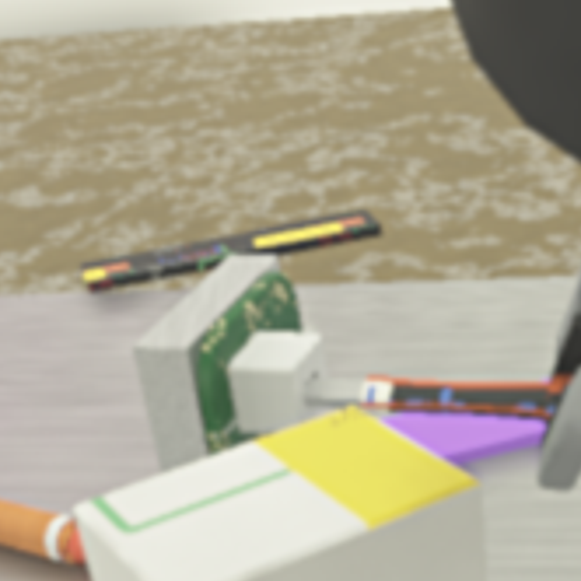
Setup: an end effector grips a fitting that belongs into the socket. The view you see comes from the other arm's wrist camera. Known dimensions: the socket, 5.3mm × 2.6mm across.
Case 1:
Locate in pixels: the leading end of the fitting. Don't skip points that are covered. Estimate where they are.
(307, 392)
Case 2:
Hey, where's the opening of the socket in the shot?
(312, 384)
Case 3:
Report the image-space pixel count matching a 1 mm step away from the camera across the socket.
2.0
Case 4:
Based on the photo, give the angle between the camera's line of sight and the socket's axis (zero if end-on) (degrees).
69.6 deg
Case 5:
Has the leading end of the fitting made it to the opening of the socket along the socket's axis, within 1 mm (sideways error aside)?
Yes
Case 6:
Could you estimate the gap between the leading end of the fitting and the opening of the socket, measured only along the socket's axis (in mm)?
0 mm
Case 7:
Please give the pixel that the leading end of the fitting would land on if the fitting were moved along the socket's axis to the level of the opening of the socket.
(306, 392)
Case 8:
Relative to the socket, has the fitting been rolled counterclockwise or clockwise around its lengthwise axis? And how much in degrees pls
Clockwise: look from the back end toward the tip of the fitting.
Can't tell exactly from this view: probably between 20.0 deg clockwise and 35.0 deg counterclockwise. A closer look or another angle would help.
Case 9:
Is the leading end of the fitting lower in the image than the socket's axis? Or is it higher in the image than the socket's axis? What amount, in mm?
Lower, 1 mm
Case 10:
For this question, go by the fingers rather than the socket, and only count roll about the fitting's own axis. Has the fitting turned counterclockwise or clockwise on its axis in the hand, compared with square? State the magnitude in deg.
Can't tell exactly from this view: probably between 33.0 deg clockwise and 22.0 deg counterclockwise. A closer look or another angle would help.
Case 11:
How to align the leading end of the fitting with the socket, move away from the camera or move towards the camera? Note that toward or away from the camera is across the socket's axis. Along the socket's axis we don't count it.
Away
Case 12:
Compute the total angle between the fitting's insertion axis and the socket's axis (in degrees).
0.0 deg
